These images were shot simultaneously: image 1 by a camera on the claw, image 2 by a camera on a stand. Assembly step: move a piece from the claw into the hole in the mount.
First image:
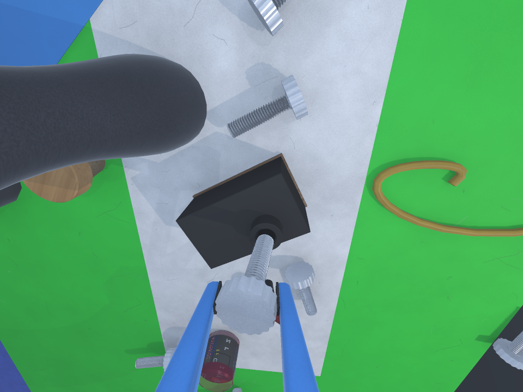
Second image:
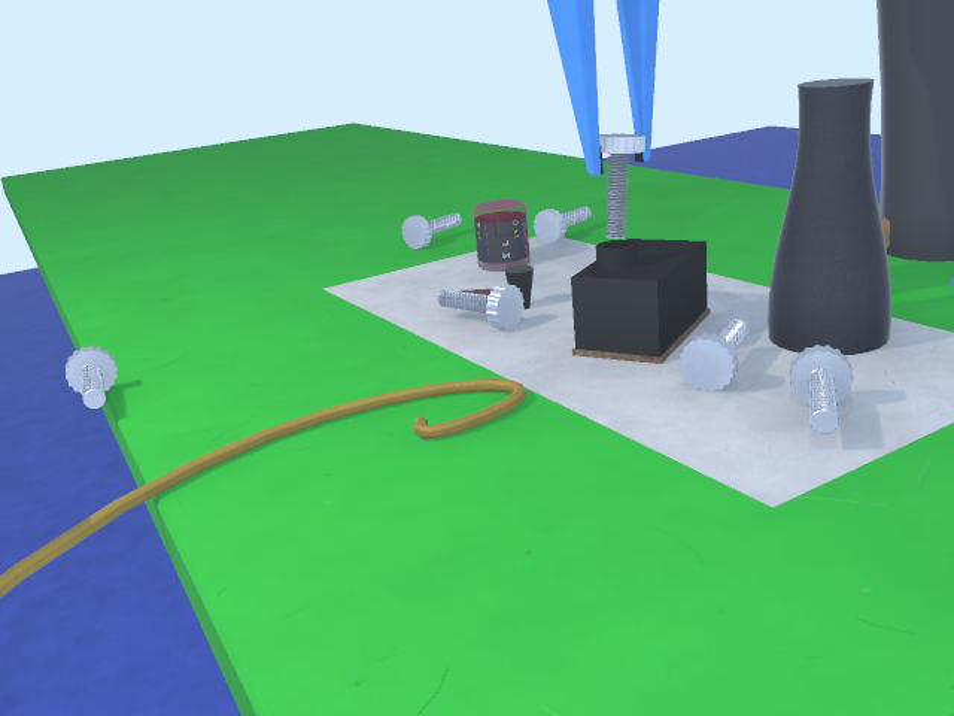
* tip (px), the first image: (265, 241)
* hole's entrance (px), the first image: (265, 237)
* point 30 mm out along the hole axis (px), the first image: (262, 267)
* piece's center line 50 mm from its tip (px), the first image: (247, 301)
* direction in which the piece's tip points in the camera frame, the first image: [0.18, -0.40, 0.90]
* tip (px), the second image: (615, 237)
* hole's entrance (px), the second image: (615, 244)
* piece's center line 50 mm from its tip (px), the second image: (618, 148)
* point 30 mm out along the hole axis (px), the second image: (613, 192)
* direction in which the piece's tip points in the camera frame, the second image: [0.00, 0.96, 0.29]
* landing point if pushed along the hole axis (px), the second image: (615, 244)
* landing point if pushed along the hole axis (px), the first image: (265, 237)

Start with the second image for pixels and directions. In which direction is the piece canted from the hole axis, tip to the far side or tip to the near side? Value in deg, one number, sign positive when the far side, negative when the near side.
-4

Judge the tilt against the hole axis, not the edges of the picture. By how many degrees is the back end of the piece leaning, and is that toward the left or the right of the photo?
5°, toward the right.

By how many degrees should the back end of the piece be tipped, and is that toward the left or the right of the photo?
5°, toward the left.

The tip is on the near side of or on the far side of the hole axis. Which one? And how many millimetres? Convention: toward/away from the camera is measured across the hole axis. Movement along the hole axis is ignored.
near side, 0.1 mm
